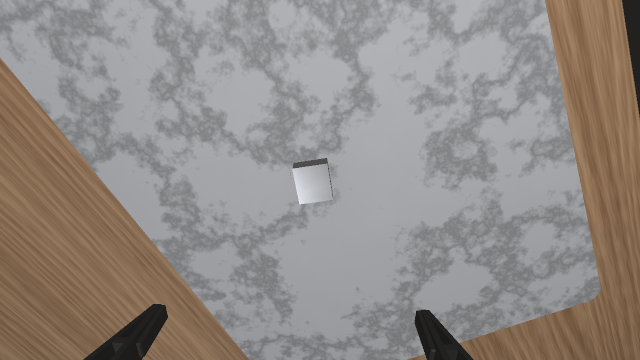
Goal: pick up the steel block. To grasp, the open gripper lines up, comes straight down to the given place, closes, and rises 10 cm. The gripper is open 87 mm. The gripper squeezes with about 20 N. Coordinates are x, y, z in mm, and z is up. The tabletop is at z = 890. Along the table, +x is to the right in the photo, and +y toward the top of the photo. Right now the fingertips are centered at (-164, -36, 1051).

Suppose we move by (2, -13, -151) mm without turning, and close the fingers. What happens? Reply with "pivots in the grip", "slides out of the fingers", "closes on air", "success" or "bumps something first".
success
